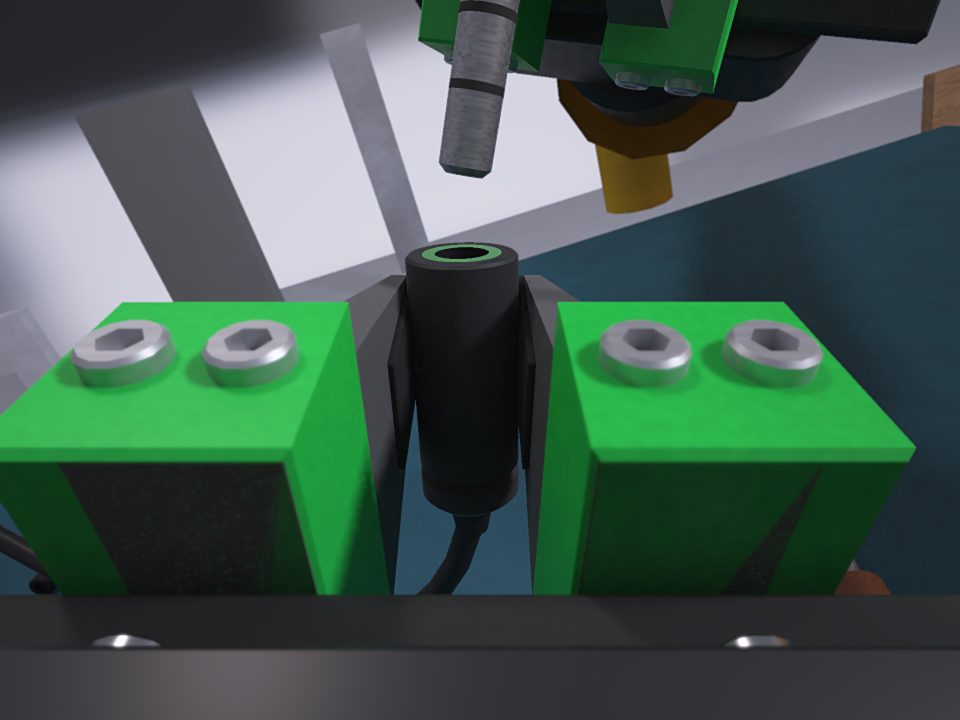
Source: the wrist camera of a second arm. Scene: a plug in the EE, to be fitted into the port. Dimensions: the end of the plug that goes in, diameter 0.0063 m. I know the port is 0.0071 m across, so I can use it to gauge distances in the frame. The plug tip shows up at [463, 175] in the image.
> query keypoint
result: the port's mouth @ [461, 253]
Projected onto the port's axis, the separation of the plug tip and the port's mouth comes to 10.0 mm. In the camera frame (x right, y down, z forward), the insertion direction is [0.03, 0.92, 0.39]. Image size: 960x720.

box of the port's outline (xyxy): [434, 247, 489, 259]
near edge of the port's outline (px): [461, 259]
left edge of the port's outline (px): [434, 254]
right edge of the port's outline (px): [489, 252]
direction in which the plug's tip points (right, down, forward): [-0.16, 0.93, 0.32]
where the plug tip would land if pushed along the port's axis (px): [466, 258]

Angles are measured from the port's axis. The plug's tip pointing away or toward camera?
toward

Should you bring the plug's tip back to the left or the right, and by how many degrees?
The right, 11°

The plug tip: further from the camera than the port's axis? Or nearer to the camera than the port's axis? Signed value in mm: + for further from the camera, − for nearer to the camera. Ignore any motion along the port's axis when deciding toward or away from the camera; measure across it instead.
-3.1

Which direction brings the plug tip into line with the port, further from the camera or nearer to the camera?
further

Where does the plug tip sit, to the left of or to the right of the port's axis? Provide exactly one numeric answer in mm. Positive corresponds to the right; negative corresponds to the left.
0.6

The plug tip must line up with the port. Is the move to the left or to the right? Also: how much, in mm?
left, 0.6 mm
